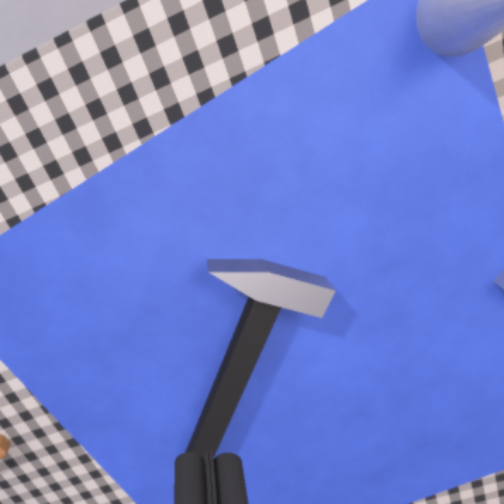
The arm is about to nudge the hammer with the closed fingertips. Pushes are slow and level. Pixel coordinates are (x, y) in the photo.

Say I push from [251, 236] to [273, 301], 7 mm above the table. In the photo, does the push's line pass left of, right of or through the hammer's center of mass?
Through it

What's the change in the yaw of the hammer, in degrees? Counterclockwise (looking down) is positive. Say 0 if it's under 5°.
0
